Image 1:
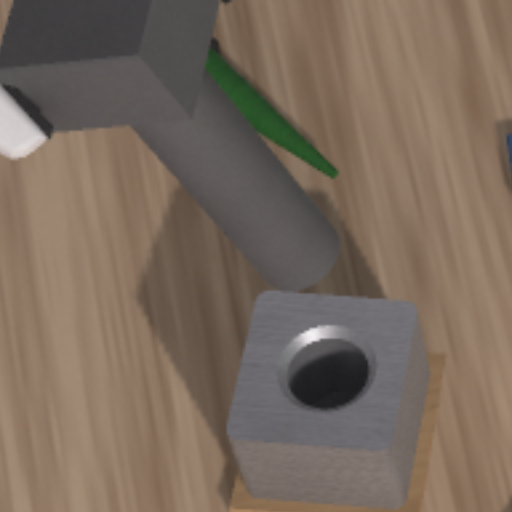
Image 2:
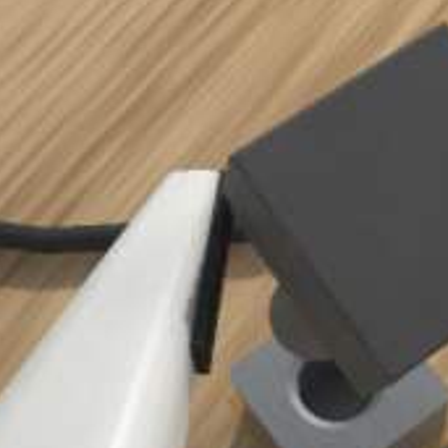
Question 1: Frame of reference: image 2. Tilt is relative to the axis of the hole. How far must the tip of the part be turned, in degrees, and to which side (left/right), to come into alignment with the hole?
9 degrees, right
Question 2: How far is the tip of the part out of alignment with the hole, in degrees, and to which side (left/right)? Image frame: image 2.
9 degrees, left
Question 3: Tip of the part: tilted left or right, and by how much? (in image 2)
Left by 9°
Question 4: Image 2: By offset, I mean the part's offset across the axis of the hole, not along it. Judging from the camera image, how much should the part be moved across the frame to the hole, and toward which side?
1.0 mm toward the right
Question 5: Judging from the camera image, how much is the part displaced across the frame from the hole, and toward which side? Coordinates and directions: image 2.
1.0 mm toward the left
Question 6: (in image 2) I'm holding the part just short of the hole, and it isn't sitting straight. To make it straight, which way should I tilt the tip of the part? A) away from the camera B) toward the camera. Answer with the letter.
B
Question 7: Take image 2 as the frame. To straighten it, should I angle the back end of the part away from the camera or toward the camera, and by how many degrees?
Away from the camera, 14 degrees
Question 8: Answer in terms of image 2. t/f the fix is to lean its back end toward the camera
false
